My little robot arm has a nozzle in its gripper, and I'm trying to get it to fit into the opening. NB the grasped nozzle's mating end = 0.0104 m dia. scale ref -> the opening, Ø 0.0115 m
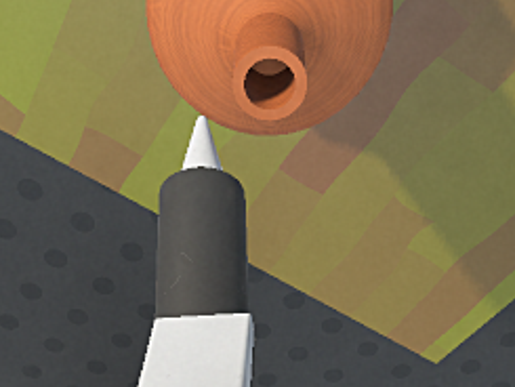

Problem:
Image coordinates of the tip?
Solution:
[202, 119]
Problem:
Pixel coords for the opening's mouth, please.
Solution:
[269, 84]
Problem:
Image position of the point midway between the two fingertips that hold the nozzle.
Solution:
[217, 384]
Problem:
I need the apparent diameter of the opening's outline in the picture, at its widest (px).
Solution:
52
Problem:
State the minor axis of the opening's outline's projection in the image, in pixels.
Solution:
51
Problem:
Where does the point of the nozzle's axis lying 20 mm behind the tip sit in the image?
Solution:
[202, 196]
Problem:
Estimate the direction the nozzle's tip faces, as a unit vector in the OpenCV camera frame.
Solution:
[-0.03, -0.90, 0.44]
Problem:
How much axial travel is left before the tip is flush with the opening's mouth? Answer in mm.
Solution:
15 mm
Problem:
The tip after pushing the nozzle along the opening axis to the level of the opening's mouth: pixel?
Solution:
[206, 88]
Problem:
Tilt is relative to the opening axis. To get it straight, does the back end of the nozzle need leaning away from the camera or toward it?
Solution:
Toward the camera
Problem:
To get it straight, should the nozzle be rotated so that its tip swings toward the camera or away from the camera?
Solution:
Away from the camera
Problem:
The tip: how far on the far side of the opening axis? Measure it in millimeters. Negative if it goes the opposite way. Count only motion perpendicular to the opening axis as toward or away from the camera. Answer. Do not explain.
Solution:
2
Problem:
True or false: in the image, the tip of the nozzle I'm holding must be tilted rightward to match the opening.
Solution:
True
